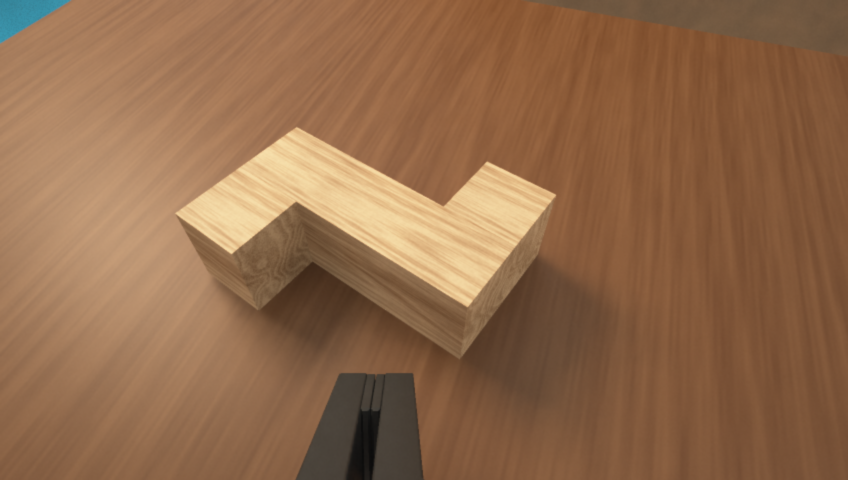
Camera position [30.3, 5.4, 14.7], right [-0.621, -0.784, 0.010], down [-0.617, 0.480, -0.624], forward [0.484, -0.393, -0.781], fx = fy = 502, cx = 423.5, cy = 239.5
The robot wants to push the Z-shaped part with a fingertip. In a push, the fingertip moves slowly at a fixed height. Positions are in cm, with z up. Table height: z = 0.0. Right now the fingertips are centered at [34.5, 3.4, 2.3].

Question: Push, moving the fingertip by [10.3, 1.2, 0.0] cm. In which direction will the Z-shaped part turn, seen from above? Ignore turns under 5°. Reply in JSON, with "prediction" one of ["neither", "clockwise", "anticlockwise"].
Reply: {"prediction": "clockwise"}

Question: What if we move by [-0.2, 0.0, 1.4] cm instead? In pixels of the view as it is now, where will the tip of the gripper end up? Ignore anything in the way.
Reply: [377, 390]

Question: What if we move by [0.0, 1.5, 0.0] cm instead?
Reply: [323, 447]
